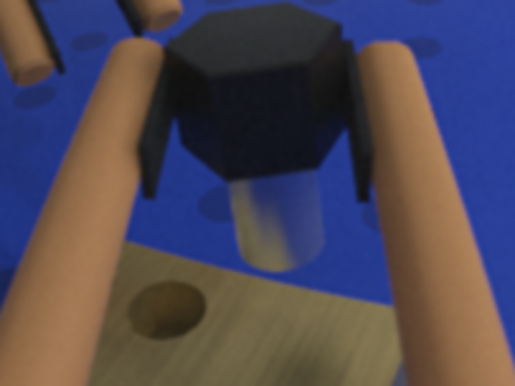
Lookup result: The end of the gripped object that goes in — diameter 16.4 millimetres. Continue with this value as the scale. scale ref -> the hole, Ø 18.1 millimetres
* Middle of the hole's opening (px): x=166, y=309
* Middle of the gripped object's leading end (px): x=281, y=243
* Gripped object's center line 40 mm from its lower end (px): x=255, y=59
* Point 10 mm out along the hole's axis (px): x=156, y=278
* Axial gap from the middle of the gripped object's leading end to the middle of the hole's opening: 22.2 mm
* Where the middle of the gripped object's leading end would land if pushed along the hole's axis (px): x=293, y=316

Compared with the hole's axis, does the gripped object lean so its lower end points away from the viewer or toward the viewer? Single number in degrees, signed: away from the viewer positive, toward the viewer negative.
-3

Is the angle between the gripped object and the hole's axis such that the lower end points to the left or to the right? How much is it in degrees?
Left, 1 deg

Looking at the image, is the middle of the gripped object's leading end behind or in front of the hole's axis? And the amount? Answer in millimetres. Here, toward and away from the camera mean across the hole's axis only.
In front, 10.2 mm
